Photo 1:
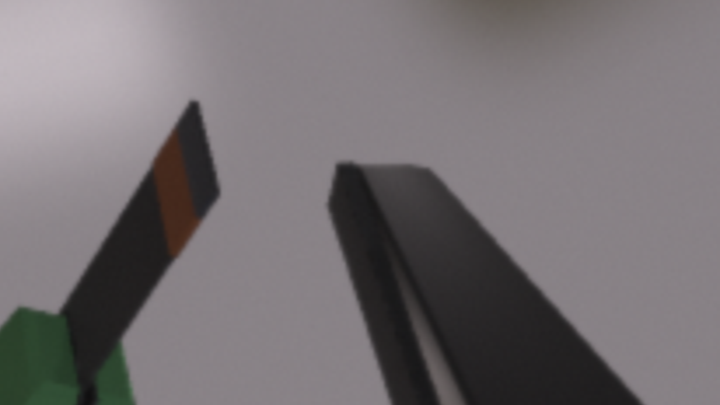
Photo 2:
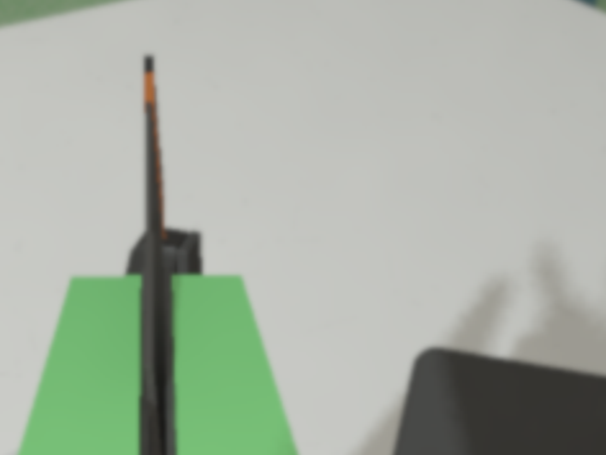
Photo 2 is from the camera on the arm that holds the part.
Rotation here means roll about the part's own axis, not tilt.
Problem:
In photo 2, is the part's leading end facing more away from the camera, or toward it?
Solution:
Away
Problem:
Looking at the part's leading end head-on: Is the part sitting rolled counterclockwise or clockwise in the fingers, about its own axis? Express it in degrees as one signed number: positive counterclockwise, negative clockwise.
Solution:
-3.9
